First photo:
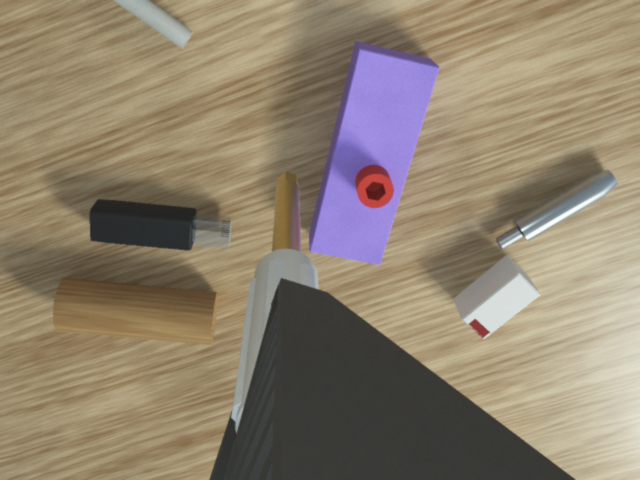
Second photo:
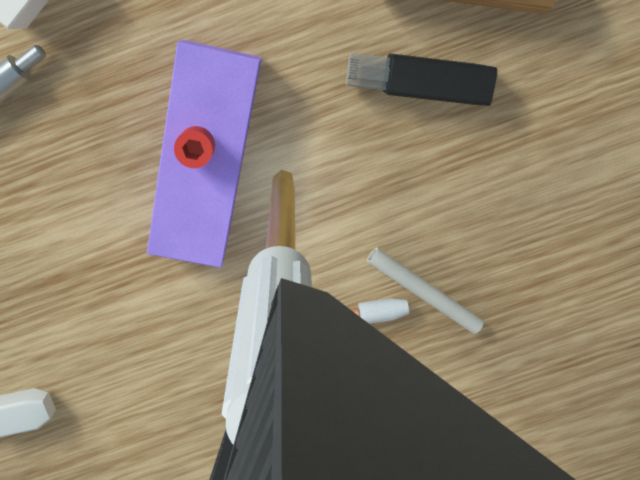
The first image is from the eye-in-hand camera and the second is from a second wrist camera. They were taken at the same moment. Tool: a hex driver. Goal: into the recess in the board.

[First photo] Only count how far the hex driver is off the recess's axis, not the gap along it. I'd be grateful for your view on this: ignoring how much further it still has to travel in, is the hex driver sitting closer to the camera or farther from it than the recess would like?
closer
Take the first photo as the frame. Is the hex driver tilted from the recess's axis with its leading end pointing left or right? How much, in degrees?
Left, 1 degree
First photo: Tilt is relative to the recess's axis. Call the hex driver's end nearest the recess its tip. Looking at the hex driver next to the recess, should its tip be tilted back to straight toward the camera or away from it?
Its tip should be tilted back toward the camera.
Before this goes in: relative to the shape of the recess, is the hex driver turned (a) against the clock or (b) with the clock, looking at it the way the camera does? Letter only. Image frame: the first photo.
b
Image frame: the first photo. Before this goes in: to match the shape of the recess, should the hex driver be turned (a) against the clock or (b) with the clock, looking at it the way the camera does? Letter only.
a
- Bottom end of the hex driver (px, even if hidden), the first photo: (287, 181)
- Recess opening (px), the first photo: (375, 191)
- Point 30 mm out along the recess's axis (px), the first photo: (385, 224)
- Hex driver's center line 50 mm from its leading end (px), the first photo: (286, 235)
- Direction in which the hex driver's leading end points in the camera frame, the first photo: [-0.04, -0.38, 0.92]
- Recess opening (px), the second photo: (193, 149)
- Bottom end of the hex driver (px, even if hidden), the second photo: (283, 179)
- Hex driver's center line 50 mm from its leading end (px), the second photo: (281, 233)
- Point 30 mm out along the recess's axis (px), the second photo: (180, 168)
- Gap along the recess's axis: 11.8 mm
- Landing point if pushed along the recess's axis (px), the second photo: (283, 171)
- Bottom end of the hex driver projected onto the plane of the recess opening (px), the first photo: (288, 170)
